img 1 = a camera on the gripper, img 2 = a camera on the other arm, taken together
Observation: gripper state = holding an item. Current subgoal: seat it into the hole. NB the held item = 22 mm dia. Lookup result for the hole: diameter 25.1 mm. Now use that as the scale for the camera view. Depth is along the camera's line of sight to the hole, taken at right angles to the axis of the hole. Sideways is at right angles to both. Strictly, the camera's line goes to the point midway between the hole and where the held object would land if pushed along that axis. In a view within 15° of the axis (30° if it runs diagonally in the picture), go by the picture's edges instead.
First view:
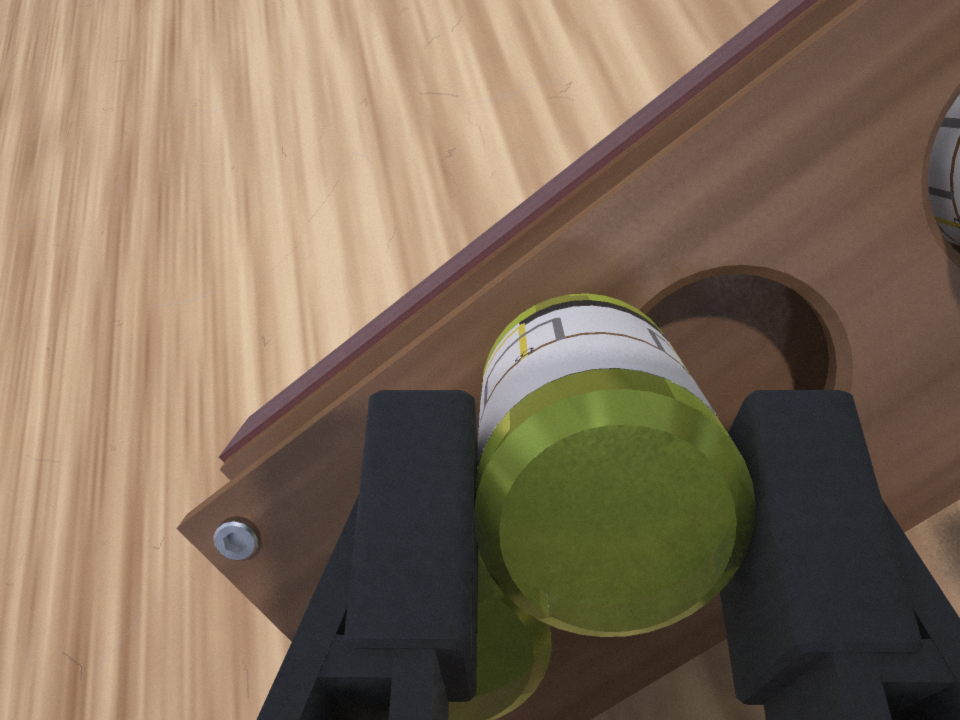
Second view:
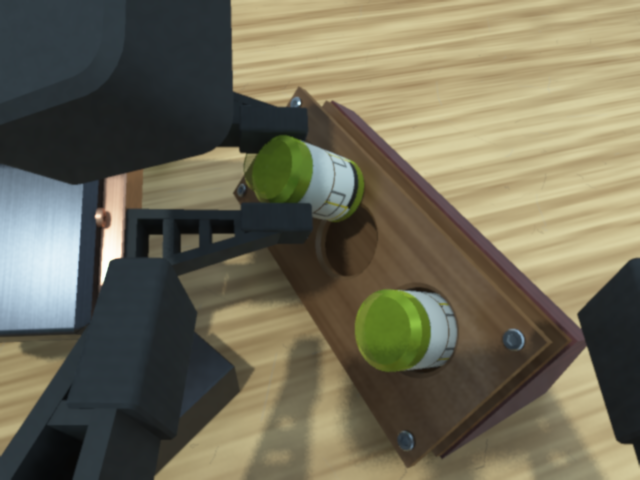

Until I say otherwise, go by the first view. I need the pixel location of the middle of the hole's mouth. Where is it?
(729, 384)

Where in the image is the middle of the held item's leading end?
(578, 382)

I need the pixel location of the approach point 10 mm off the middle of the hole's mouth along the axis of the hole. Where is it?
(755, 418)

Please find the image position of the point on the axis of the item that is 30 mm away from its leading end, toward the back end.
(612, 513)

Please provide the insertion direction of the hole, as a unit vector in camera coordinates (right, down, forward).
[0.02, -0.32, 0.95]

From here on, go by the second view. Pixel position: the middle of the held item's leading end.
(342, 191)

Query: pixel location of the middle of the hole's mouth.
(344, 239)

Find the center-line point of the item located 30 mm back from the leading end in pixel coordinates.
(278, 171)

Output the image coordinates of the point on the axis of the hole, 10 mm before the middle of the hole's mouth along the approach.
(325, 235)

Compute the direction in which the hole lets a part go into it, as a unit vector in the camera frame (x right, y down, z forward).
[0.68, 0.13, 0.72]

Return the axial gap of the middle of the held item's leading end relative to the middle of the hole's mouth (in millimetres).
0 mm

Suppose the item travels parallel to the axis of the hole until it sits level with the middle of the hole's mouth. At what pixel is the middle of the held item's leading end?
(342, 191)

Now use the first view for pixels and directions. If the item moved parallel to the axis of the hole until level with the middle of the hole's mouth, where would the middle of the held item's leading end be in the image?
(578, 382)

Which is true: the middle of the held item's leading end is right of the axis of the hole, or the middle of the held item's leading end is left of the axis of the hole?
Left

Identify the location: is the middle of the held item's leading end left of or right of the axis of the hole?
Left

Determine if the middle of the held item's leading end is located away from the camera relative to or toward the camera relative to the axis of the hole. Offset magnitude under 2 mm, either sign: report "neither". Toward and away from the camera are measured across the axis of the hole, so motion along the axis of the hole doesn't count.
Toward
